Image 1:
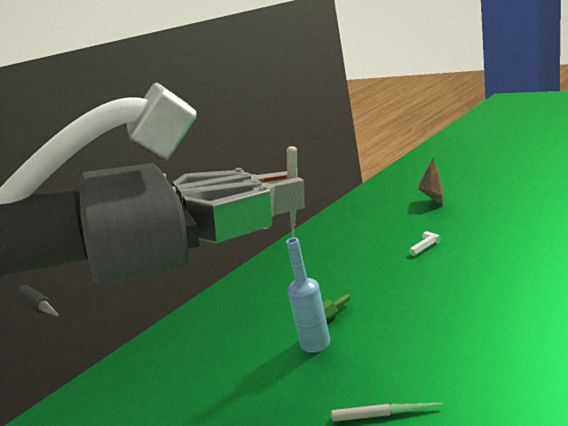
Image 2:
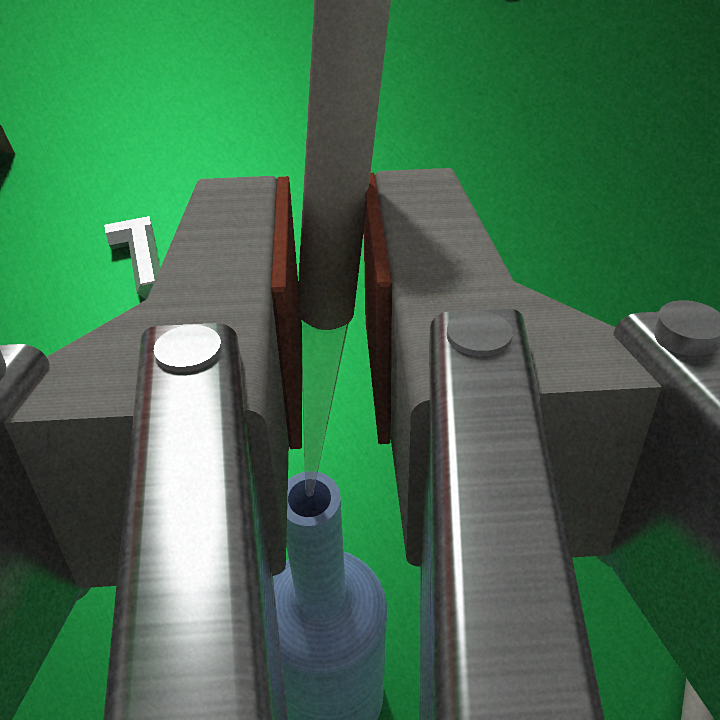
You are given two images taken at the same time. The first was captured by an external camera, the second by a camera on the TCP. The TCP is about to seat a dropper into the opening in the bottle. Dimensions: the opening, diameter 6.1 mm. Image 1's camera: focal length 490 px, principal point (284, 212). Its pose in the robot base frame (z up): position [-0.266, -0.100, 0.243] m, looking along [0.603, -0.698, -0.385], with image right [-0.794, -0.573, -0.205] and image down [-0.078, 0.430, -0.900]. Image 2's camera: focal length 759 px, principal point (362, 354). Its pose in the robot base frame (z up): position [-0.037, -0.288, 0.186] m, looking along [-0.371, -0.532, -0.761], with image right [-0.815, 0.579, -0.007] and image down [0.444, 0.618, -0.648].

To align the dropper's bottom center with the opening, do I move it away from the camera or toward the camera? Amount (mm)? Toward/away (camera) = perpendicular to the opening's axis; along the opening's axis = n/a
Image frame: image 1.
Toward, 0.2 mm
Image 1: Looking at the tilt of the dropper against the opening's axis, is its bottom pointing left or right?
Left
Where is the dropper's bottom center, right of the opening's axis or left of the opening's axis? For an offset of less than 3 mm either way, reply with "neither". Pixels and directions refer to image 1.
neither
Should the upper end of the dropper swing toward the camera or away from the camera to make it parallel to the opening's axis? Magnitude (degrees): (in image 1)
Away, 4 degrees
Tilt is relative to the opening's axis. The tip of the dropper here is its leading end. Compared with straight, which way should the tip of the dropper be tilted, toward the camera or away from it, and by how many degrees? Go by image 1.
Toward the camera, 4°
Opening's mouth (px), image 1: (292, 240)
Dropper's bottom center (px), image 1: (293, 239)
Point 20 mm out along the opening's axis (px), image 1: (286, 215)
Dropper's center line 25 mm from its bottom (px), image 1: (292, 208)
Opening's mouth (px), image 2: (309, 497)
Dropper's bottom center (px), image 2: (309, 493)
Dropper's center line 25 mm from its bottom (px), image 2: (320, 361)
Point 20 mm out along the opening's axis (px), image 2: (299, 415)
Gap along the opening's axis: 0.3 mm
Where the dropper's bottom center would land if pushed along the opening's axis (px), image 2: (309, 494)
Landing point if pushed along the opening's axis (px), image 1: (293, 240)
